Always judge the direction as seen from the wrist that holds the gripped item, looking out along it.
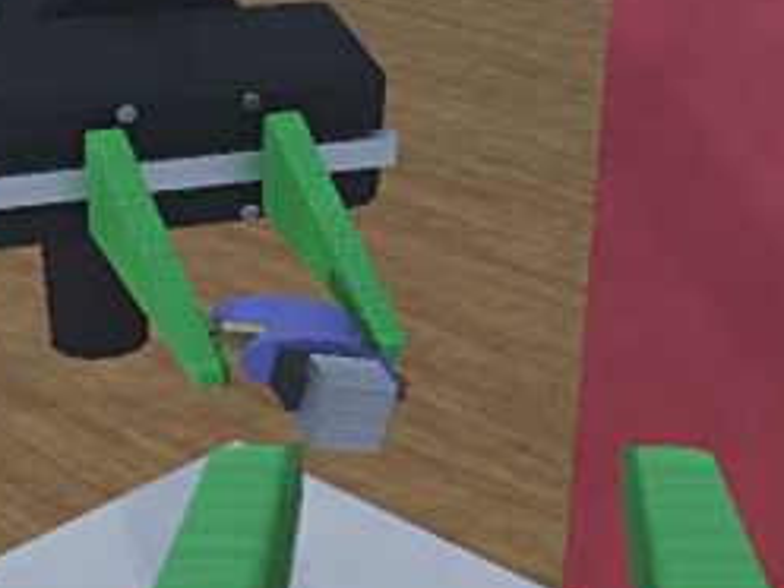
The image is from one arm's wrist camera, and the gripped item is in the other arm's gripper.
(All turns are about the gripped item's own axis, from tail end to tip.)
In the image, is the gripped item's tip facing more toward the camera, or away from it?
toward
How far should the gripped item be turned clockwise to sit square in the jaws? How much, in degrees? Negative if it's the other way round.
15.4
